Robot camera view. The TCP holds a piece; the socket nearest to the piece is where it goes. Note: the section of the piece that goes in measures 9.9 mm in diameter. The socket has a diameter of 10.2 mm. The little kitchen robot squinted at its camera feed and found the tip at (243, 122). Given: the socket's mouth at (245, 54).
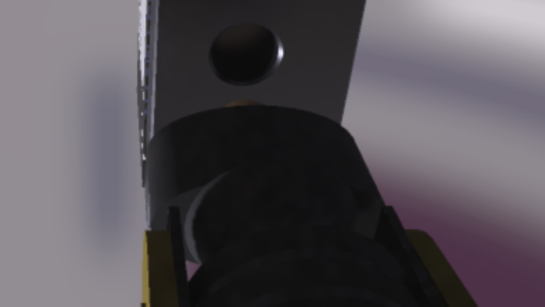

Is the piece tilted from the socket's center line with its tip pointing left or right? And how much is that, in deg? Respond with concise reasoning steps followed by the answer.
Tip at (243, 122)
20 mm back along its center line: (272, 231)
If it were straight, that would be at (274, 230)
The difference has a component of 2.0 px left
At about 9.45 px/mm, that's 2.0 / 9.45 = 0.2 mm
Its rear end leans asin(0.2 / 20) = 1° that way, so its tip points right
Answer: right, 1°
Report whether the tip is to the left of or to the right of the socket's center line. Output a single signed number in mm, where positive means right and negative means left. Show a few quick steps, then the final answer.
Tip at (243, 122), socket at (245, 54)
Gap along the axis ≈ 16.1 mm
Pushed straight in, it lands at (226, 60)
Its miss has a component of 20.0 px left
Scale that way ≈ 6.7 px/mm
Offset = 20.0 / 6.7 = 3.0 mm
Answer: -3.0
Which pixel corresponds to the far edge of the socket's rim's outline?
(253, 81)
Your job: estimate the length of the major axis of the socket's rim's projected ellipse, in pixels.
69 px
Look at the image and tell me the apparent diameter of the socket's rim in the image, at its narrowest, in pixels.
58 px
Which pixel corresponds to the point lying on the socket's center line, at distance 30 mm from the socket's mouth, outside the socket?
(289, 185)
